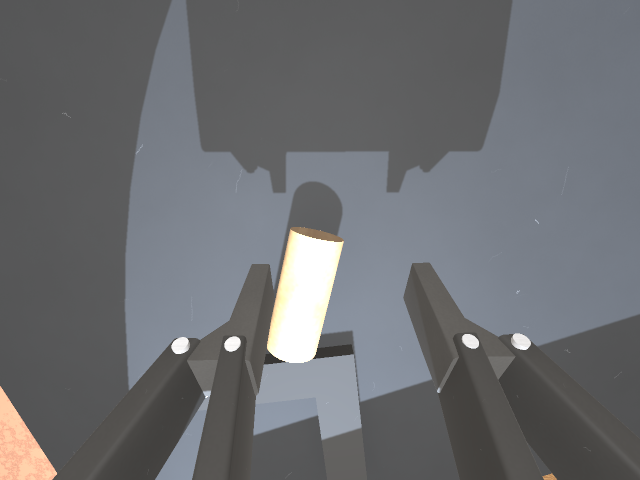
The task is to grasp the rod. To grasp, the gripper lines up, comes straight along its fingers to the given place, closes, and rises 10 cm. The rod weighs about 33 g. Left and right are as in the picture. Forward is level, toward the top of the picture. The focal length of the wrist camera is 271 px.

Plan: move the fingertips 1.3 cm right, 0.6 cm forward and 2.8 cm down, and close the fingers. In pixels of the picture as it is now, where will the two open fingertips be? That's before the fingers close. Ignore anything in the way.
[304, 254] and [414, 253]

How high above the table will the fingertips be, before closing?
2.7 cm

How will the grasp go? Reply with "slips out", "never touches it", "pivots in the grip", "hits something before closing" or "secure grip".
hits something before closing
